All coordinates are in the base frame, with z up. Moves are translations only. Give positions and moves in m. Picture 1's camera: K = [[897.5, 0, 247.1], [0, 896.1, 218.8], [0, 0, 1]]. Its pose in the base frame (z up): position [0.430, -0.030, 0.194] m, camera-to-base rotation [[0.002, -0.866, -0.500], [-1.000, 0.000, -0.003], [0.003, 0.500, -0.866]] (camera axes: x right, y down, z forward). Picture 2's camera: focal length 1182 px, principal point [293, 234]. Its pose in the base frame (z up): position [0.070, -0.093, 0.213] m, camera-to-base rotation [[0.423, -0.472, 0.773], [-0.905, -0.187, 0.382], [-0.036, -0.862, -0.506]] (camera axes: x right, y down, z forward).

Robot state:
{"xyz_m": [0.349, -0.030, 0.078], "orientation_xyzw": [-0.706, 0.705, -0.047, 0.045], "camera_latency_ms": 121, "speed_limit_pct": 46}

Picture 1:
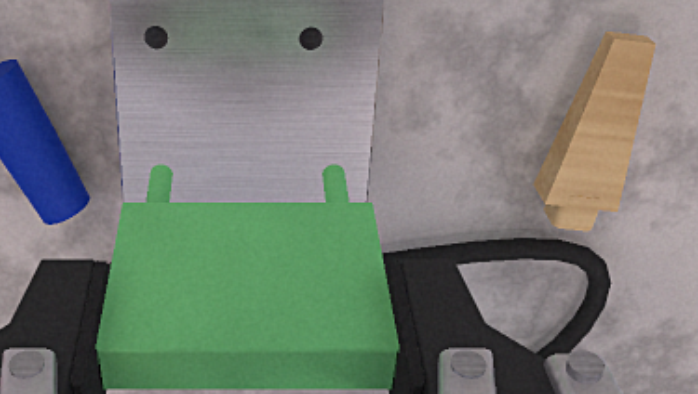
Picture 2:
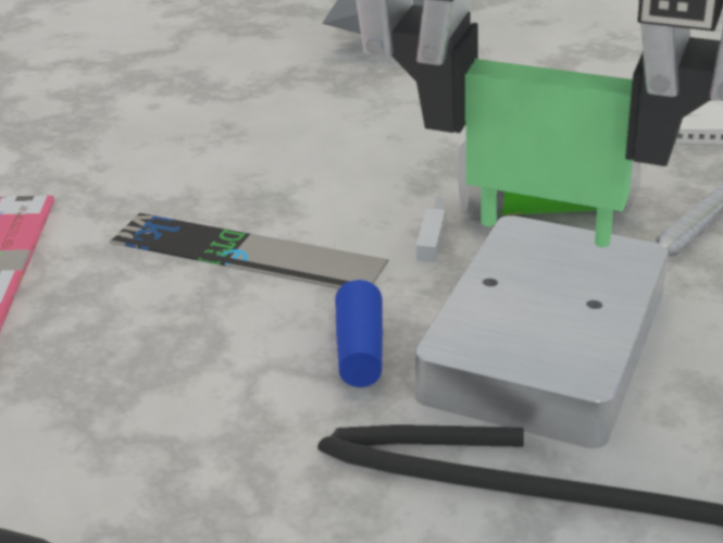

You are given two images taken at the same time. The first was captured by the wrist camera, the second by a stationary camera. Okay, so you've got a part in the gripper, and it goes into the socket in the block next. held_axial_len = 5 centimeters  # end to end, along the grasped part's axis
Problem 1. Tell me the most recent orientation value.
[-0.706, 0.705, -0.047, 0.045]
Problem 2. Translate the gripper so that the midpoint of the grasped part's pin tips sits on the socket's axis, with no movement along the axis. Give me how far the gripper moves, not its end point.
[0.016, 0.003, 0.000]
